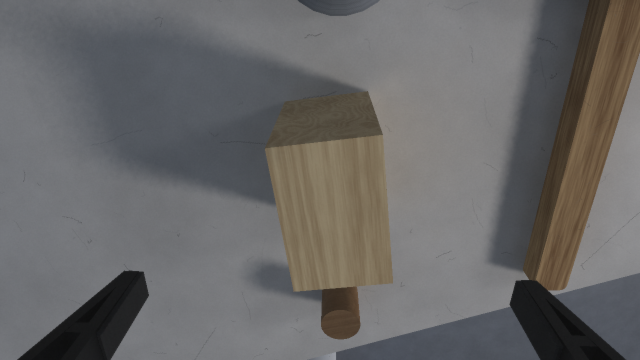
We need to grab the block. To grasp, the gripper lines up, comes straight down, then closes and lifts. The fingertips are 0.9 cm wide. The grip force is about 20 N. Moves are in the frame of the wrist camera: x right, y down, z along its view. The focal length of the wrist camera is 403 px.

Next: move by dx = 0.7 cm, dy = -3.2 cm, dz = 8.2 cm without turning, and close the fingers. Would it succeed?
Yes.
